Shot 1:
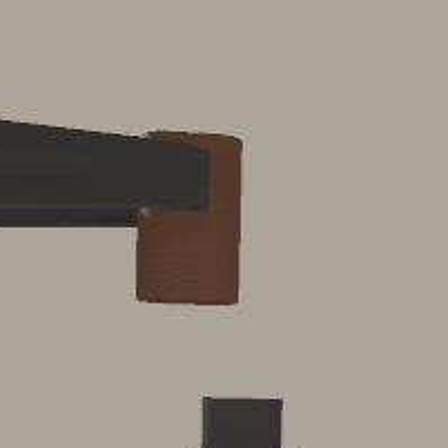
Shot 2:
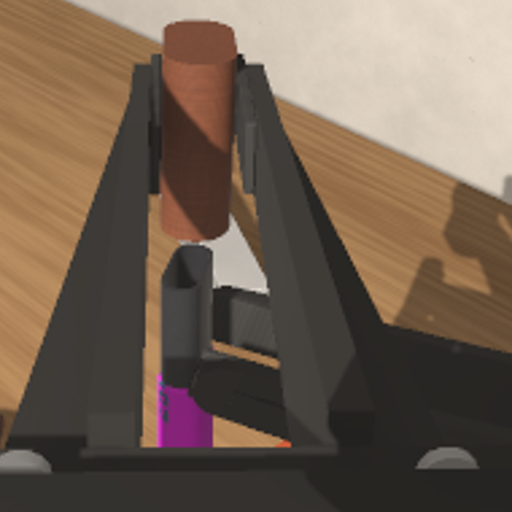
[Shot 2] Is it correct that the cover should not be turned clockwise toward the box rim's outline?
No
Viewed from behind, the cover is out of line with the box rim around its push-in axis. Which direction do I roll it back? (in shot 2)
Clockwise
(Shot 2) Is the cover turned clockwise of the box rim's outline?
No.
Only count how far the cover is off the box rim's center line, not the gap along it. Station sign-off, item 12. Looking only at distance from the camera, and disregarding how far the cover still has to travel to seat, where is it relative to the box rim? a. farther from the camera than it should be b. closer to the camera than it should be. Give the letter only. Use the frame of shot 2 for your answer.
b
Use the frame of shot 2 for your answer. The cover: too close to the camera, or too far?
Too close
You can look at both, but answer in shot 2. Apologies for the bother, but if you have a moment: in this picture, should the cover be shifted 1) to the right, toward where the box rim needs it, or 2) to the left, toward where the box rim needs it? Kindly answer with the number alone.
2
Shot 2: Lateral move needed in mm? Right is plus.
-1 mm
